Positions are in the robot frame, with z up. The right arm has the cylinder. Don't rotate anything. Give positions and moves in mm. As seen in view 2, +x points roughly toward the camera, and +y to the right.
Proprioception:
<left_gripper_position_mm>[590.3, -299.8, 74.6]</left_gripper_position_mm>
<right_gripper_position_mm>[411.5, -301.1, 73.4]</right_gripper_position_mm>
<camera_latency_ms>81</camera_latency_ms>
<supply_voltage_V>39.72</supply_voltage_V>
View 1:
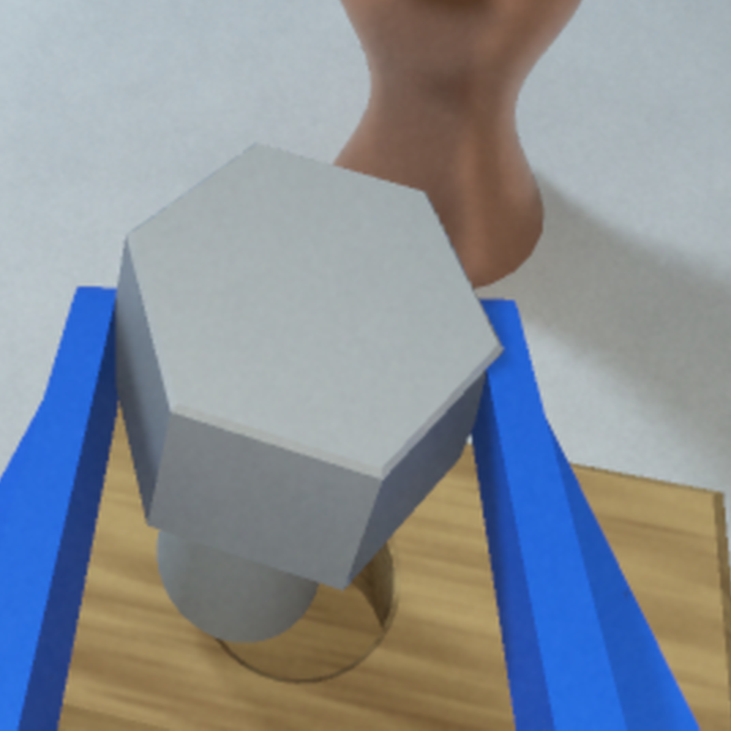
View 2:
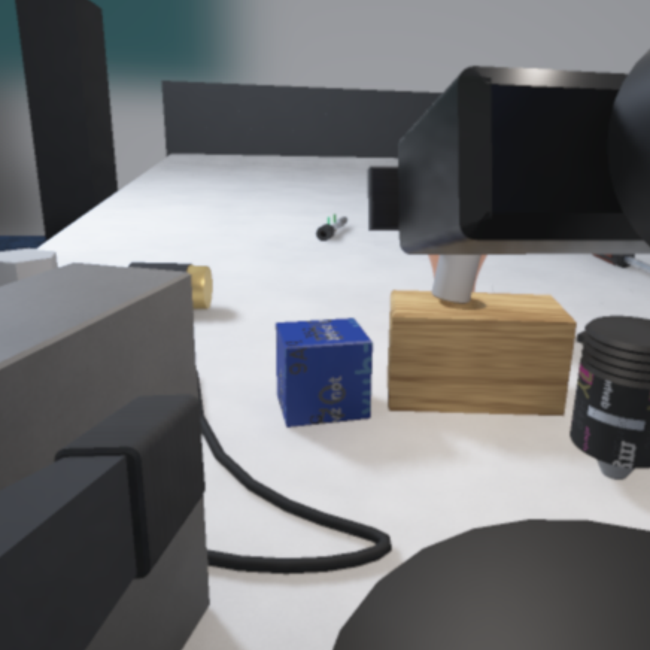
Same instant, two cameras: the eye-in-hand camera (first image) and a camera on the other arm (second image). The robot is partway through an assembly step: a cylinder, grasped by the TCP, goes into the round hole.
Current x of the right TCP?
411.5 mm
